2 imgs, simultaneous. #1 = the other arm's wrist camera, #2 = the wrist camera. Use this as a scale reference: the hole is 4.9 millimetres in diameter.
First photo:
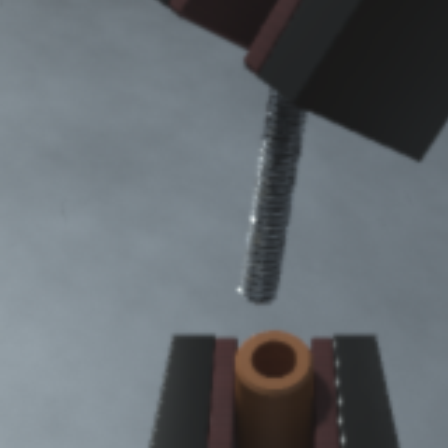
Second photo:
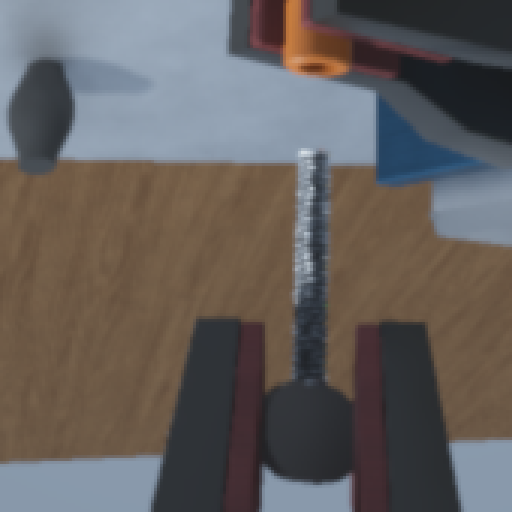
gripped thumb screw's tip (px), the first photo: (258, 293)
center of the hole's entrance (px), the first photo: (274, 359)
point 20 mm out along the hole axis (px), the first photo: (274, 203)
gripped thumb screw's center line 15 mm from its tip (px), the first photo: (279, 160)
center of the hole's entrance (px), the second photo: (318, 68)
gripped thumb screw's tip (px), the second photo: (314, 154)
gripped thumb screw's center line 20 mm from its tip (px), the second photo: (310, 335)
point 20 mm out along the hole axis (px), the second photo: (314, 243)
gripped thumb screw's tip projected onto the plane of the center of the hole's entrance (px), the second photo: (316, 72)
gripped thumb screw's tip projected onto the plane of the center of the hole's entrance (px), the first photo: (258, 367)
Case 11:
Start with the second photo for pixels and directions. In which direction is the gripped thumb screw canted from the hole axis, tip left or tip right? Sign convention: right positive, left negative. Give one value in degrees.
0
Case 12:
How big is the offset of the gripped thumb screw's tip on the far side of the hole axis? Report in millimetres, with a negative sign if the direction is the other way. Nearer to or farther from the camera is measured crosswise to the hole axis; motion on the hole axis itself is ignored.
2
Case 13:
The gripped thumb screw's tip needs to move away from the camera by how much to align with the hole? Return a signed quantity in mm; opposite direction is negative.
-2
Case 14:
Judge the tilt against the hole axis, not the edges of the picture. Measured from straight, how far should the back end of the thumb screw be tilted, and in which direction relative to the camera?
10°, away from the camera
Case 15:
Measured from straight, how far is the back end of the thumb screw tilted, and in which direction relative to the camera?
10°, toward the camera
